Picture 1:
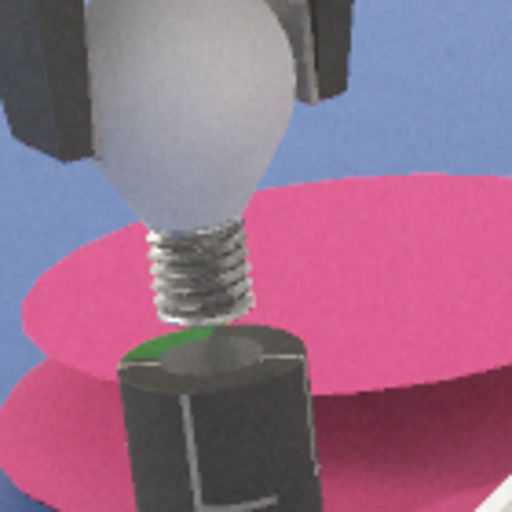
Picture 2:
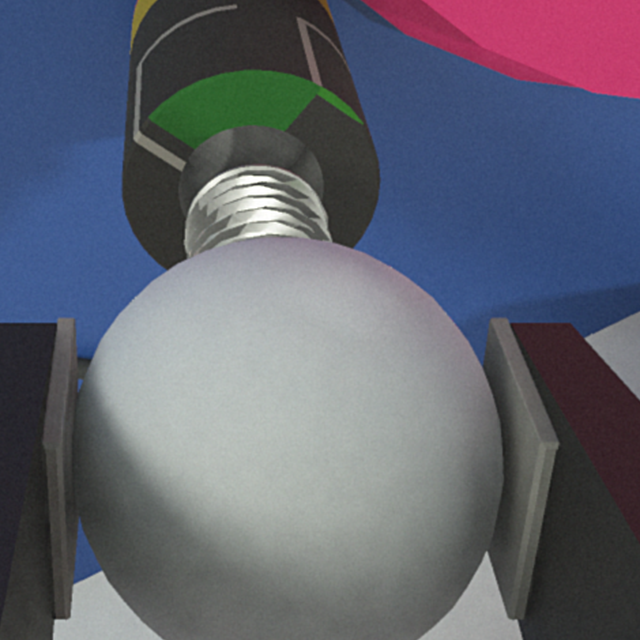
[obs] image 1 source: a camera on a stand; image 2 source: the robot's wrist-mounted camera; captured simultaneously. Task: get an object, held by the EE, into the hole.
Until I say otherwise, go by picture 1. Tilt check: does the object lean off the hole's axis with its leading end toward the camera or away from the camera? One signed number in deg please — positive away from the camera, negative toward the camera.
0

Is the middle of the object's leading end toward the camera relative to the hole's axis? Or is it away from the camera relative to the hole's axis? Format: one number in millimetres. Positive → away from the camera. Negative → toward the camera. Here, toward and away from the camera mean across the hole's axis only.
0.1

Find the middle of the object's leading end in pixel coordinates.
(205, 311)

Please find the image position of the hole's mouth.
(211, 355)

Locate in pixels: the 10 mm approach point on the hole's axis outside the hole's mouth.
(203, 287)

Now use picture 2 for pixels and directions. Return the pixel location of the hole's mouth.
(250, 190)

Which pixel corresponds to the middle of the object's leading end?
(255, 222)

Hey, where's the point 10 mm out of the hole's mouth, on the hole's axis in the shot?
(257, 242)

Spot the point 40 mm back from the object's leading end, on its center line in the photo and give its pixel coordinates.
(293, 528)

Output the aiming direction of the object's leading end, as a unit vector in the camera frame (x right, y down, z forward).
[0.00, -0.46, 0.89]

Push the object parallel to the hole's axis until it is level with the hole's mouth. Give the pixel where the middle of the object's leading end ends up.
(251, 189)

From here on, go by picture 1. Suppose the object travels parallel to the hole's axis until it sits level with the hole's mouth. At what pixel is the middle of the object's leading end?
(211, 355)
